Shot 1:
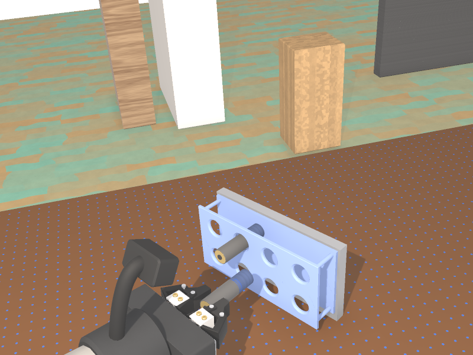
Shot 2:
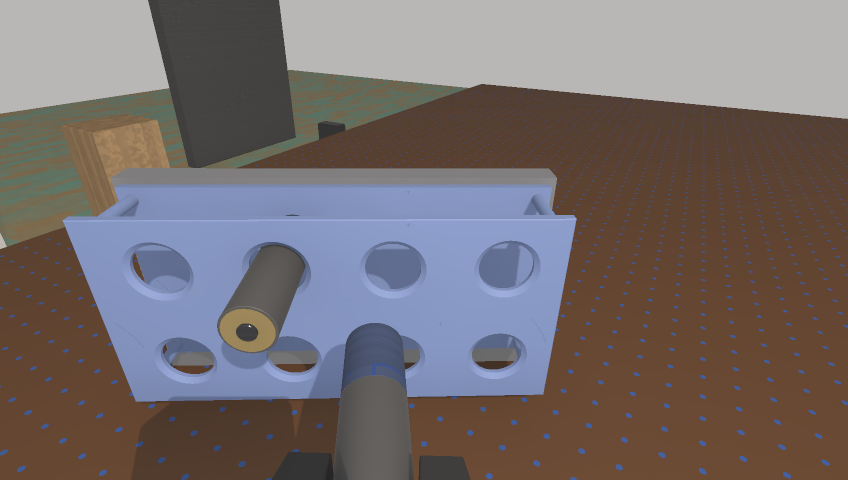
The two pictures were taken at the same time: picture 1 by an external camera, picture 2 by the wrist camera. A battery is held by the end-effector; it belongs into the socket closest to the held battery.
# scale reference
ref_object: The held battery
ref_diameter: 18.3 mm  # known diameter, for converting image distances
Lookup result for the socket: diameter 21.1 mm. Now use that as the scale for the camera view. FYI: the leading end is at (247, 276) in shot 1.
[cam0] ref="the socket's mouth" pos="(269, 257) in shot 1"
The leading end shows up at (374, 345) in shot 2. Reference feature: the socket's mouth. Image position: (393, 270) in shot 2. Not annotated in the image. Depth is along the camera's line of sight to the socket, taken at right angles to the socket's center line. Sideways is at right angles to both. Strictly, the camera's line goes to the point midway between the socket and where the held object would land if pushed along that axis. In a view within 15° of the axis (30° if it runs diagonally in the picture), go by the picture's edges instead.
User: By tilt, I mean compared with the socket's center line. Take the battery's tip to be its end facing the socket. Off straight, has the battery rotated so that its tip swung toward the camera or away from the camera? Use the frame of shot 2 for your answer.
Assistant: Away from the camera
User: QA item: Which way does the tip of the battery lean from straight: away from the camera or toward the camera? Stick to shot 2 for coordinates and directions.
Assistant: The tip leans 3° away from the camera.
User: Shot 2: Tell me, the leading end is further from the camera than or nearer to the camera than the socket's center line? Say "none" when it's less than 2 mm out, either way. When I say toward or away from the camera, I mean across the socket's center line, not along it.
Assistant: Further
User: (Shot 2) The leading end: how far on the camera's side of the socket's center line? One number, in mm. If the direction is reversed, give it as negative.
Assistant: -10
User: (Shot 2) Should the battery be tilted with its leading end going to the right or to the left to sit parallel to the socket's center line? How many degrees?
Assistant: Right, 3°
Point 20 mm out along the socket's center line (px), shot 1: (257, 266)
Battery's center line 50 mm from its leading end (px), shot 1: (216, 300)
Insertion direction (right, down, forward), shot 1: [0.69, -0.40, 0.60]
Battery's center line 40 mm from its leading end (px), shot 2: (373, 450)
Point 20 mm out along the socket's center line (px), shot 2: (391, 302)
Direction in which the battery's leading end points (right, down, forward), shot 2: [-0.10, -0.42, 0.90]
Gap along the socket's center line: 31 mm
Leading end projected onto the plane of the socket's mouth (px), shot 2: (379, 291)
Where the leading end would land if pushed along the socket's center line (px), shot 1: (265, 262)
